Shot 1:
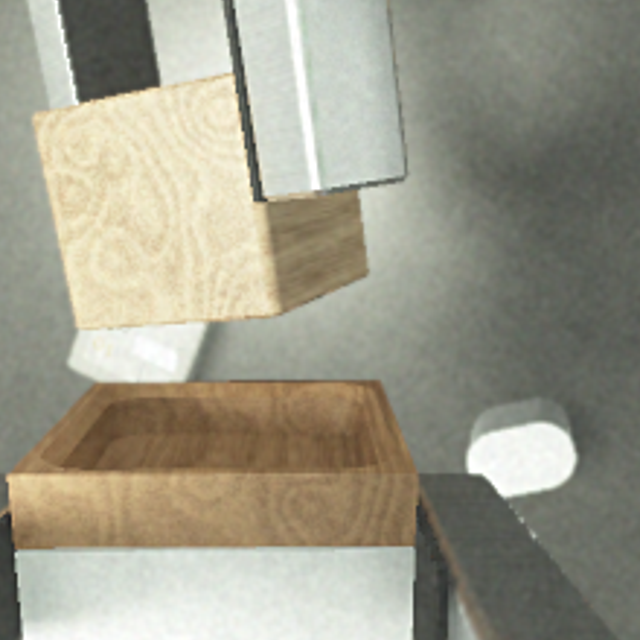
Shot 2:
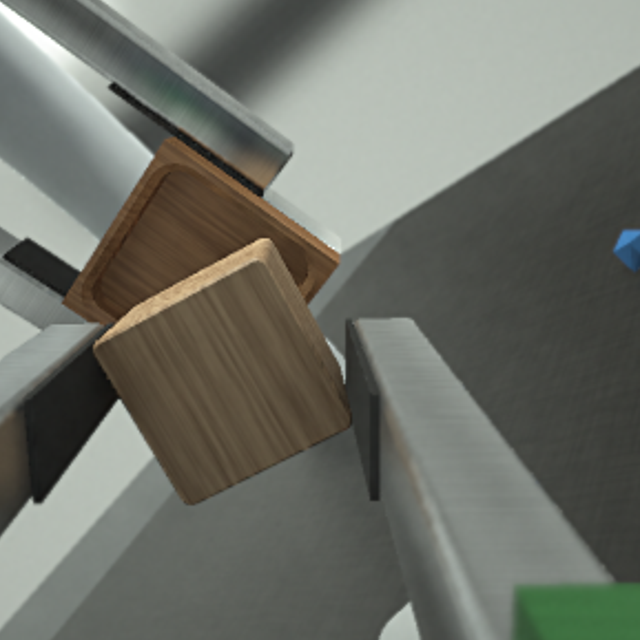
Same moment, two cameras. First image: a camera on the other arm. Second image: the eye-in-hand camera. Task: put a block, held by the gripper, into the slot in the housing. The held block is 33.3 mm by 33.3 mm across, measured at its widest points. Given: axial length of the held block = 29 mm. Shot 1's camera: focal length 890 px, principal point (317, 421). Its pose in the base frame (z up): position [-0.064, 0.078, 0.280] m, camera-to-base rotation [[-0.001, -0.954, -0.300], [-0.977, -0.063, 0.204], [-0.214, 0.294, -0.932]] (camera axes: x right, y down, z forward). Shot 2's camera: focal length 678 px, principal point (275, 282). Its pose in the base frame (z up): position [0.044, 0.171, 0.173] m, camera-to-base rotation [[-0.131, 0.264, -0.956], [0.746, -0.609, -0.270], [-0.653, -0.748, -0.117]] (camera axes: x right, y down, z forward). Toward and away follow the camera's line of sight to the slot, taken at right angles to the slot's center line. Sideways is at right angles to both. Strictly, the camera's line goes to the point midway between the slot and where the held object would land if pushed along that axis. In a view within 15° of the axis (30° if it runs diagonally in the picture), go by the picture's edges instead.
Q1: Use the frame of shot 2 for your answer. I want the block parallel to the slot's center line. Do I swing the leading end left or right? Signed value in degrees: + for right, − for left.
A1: 1
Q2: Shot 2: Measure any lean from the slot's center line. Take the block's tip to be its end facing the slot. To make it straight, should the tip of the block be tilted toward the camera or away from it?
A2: The tip should be tilted 8° toward the camera.
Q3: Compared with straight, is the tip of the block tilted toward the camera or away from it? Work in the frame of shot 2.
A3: The tip is tilted 8° away from the camera.
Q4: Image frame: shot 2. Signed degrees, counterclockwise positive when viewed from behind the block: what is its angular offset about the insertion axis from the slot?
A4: -26
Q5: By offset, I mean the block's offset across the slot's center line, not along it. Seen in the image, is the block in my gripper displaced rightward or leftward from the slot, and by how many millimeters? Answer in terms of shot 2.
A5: Rightward, 14.0 mm
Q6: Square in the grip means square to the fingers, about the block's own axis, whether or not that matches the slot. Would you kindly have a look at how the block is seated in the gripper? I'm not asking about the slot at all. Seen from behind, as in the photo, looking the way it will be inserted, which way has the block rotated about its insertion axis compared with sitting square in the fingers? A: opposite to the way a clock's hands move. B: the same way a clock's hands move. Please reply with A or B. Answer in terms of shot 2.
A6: A
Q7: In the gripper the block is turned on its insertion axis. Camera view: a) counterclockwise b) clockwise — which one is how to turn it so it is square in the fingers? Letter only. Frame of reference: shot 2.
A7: b
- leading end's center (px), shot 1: (230, 302)
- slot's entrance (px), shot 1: (228, 418)
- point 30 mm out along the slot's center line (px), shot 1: (222, 196)
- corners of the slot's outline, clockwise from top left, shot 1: (114, 386), (360, 385), (383, 463), (47, 464)
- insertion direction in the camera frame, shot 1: [0.00, 0.96, 0.27]
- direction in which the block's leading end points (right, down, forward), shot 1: [0.14, 0.95, 0.27]
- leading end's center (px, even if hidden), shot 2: (236, 341)
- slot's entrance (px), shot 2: (195, 284)
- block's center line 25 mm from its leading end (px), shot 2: (225, 378)
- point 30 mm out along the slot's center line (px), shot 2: (160, 330)
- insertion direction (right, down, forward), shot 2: [0.11, -0.28, 0.95]
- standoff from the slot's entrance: 14.2 mm
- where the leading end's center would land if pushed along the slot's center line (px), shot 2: (247, 318)
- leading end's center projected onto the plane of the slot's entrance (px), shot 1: (233, 394)
